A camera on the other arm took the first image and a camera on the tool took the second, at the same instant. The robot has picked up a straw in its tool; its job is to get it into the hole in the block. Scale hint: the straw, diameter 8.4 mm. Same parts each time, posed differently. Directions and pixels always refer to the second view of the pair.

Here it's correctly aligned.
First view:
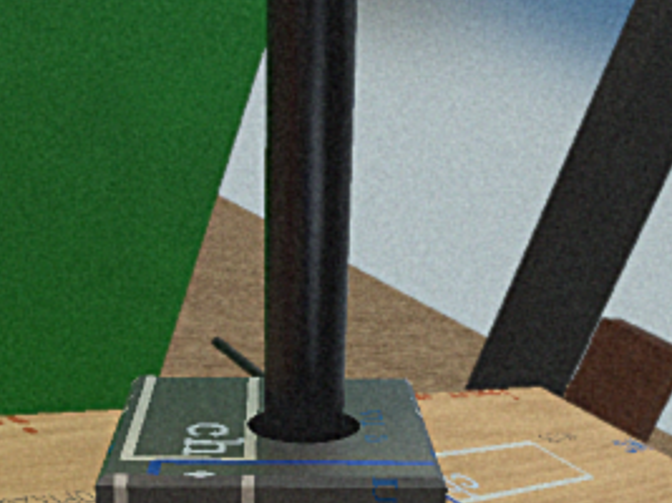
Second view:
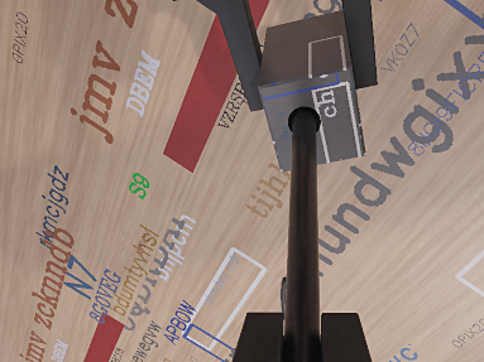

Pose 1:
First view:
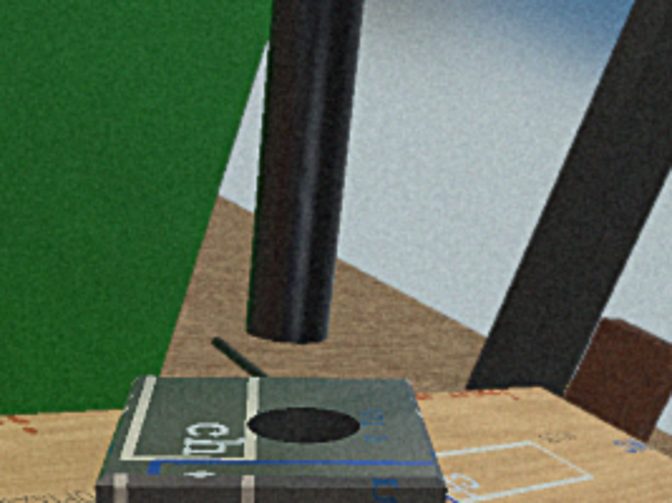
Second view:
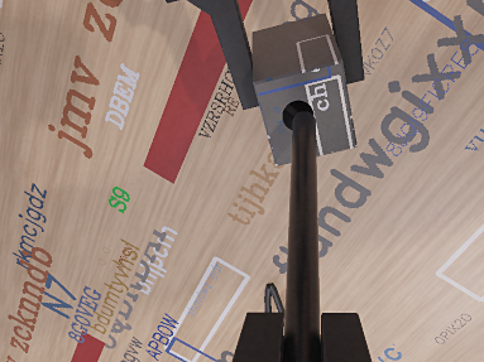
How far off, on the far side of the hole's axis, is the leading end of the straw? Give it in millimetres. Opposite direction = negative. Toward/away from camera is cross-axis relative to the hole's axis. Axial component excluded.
-1
